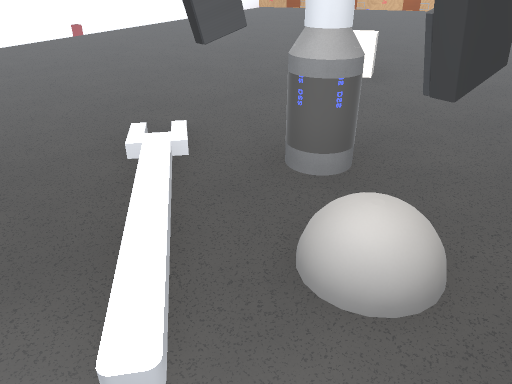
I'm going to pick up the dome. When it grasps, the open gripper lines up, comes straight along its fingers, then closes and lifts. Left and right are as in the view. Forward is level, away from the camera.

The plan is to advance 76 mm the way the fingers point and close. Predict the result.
It slips out of the fingers as they lift.
